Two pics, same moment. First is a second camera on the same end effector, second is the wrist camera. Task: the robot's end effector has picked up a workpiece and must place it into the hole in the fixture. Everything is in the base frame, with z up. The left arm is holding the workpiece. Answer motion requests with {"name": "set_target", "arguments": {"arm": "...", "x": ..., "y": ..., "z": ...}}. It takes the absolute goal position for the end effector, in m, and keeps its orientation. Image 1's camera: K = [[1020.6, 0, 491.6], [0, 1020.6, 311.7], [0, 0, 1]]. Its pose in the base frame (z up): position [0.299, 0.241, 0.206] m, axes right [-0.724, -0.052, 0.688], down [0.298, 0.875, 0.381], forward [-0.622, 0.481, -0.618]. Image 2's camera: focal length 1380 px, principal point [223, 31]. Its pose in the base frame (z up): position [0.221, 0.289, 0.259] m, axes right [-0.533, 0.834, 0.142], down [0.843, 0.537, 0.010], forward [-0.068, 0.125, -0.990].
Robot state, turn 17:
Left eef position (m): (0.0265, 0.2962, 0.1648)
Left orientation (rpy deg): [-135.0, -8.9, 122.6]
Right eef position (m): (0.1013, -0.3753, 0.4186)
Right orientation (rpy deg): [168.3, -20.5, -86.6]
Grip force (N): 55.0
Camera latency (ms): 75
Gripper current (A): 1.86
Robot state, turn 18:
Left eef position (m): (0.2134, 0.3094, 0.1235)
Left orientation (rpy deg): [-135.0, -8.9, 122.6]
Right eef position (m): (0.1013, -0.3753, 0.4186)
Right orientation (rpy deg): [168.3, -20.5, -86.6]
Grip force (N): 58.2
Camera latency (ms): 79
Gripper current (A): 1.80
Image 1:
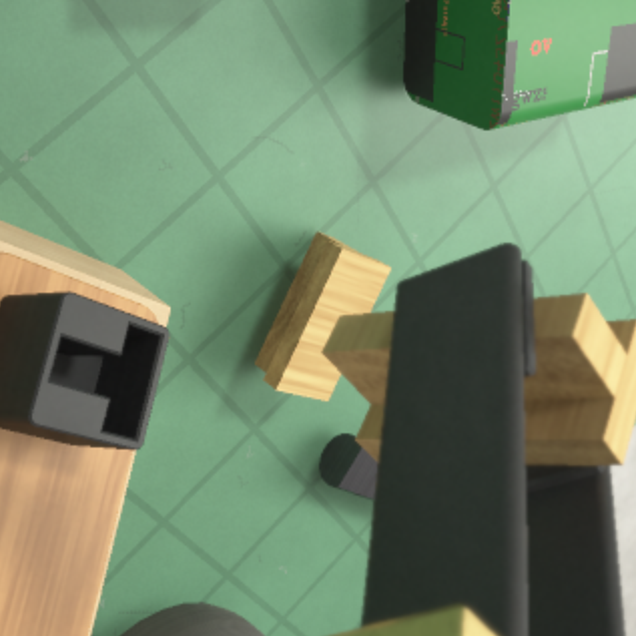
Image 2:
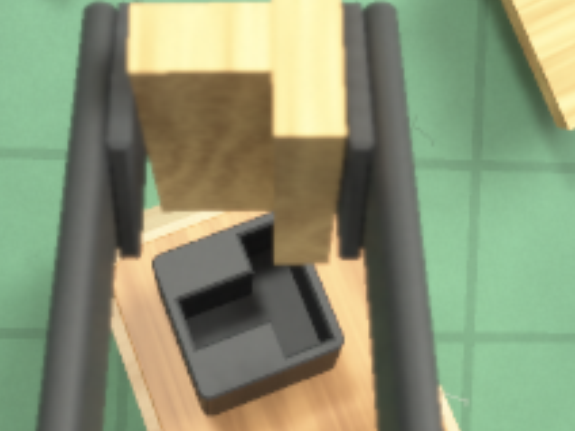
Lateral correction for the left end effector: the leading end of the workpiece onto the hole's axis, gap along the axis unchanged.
{"name": "set_target", "arguments": {"arm": "left", "x": 0.2131, "y": 0.3099, "z": 0.1236}}
